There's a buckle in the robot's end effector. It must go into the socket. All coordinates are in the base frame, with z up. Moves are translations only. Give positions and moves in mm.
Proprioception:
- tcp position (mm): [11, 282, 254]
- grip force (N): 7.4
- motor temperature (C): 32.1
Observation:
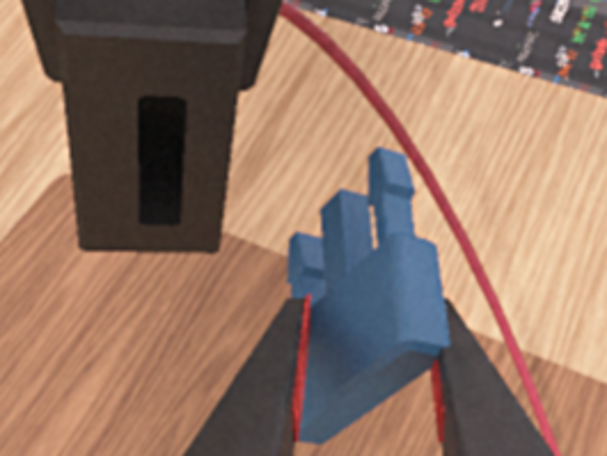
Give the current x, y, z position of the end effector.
[11, 282, 254]
